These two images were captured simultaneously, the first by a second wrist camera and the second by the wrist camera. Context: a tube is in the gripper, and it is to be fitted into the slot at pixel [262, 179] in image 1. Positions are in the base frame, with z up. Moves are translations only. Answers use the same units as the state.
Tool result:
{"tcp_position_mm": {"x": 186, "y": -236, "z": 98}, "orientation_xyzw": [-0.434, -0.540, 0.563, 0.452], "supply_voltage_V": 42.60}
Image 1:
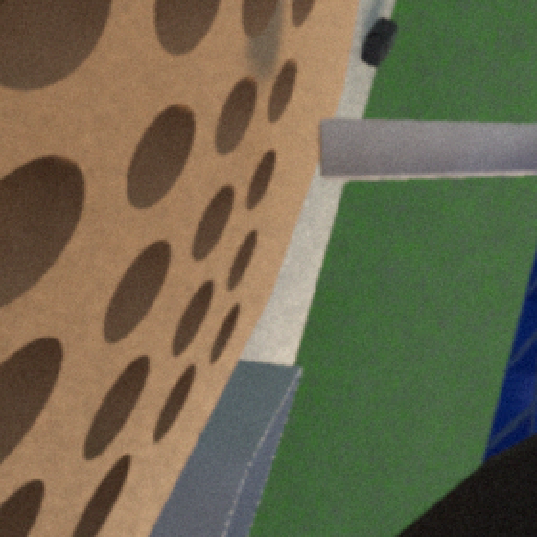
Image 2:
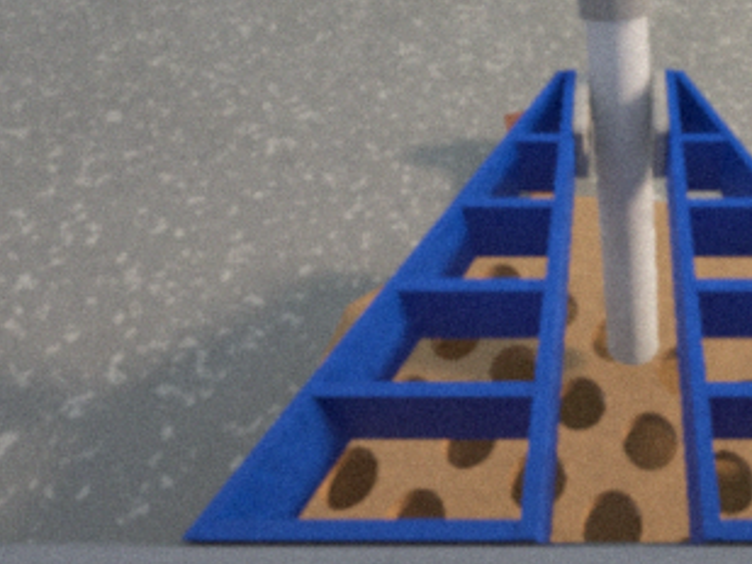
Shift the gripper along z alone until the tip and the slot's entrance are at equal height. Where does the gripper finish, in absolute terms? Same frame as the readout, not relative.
{"x": 186, "y": -236, "z": 90}
